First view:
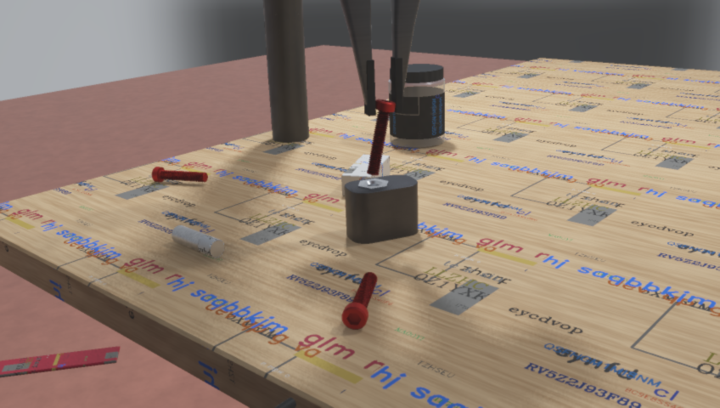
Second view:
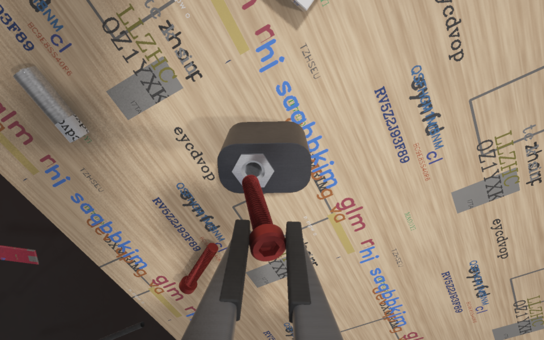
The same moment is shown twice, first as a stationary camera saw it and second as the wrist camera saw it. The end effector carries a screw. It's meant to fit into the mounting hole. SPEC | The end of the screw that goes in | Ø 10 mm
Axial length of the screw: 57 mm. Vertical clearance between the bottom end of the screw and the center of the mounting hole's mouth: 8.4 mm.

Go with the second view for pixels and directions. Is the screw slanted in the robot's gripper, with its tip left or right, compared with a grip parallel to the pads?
Left
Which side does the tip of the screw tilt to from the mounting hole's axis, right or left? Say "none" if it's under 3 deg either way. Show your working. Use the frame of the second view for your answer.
Tip at [250, 181]
50 mm back along its center line: [266, 238]
If it were straight, that would be at [240, 238]
The difference has a component of 24.8 px right
At about 2.33 px/mm, that's 24.8 / 2.33 = 10.6 mm
Its back end leans asin(10.6 / 50) = 12° that way, so its tip points left
So: Left
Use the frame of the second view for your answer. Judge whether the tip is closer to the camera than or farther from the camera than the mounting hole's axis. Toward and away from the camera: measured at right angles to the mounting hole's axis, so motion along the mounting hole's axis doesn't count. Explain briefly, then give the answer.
The second view: tip at [250, 181], mounting hole at [253, 171]
The first view: tip at [372, 174], mounting hole at [373, 183]
Let g be the gap along the axis, d the offset away from the second view's camera, and s the offset to the right in the second view
s ≈ -0.7 mm
In the second view it looks 6.2 mm out along the axis: 0.46 g + 0.89 d = 6.2
In the first view it looks 7.2 mm out along the axis: 0.95 g - 0.3 d + 0.06 s = 7.2
Solving: g = 8.4 mm, d = 2.6 mm
So: Farther
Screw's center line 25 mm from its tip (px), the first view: [378, 142]
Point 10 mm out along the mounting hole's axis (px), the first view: [372, 171]
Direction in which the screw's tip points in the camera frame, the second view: [-0.20, -0.45, 0.87]
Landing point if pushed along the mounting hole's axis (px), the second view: [251, 175]
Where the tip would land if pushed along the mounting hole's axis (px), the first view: [373, 184]
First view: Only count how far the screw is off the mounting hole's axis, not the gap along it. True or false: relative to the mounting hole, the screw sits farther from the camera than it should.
False
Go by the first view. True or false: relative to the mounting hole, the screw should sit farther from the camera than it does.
True
